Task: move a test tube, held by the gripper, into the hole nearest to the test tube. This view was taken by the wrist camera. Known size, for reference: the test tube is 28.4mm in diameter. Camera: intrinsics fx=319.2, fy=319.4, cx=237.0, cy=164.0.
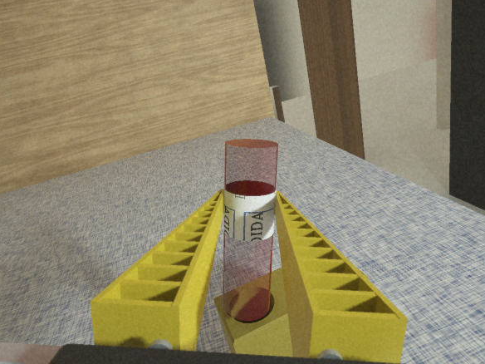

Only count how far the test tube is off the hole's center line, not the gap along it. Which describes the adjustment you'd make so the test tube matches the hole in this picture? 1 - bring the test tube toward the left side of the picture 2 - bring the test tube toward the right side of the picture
2

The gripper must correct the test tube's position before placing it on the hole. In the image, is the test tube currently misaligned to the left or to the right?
To the left

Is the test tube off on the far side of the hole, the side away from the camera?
No

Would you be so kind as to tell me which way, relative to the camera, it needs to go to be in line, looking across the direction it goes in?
Away from the camera

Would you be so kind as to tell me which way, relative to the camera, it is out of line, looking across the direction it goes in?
Toward the camera

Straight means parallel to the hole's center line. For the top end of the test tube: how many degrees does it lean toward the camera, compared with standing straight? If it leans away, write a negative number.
-5°

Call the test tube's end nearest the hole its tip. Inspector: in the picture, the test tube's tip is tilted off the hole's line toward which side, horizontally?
Left
